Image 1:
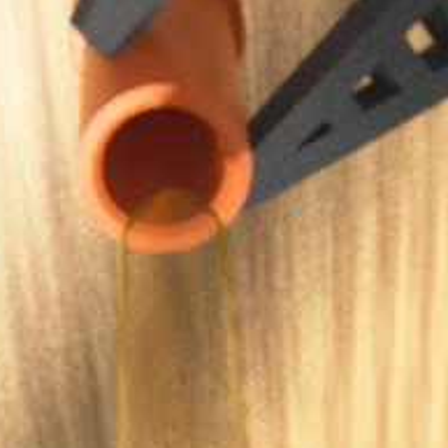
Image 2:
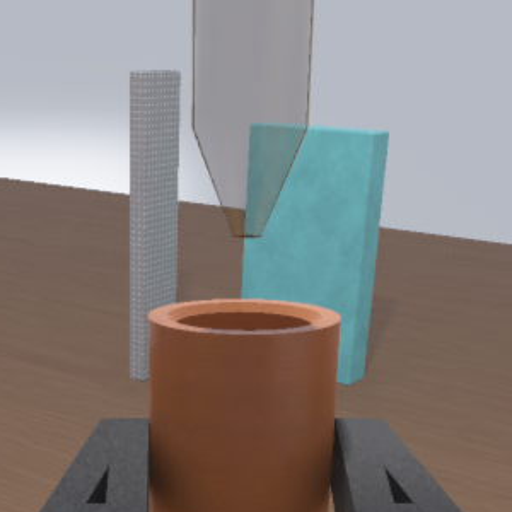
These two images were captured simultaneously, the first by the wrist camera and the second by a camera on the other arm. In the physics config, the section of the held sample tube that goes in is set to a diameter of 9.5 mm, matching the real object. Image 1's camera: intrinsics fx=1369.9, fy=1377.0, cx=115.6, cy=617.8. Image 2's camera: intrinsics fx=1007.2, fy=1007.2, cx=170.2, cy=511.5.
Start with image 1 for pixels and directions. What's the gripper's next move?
It's lined up and straight, so push it straight in.

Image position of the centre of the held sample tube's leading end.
(171,199)

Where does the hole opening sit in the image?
(163,171)

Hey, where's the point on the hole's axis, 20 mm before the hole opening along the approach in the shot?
(168,279)

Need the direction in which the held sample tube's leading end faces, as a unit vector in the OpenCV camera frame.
[0.01, -0.69, 0.73]

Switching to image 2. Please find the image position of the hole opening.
(243,315)

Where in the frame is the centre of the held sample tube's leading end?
(246,236)

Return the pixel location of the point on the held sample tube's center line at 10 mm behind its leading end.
(250,108)

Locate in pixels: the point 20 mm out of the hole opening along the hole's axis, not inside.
(250,64)

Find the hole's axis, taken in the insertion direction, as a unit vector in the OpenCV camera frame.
[0.00, 0.93, 0.36]

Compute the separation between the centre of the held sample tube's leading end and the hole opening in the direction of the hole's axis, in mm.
6.8

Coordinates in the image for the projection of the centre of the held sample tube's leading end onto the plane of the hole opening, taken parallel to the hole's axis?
(244,317)

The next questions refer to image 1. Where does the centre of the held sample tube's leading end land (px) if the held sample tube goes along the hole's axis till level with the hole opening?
(169,166)

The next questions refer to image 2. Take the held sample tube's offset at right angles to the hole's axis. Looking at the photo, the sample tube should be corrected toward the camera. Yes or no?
No

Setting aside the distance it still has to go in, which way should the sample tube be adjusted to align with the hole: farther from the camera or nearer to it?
Farther
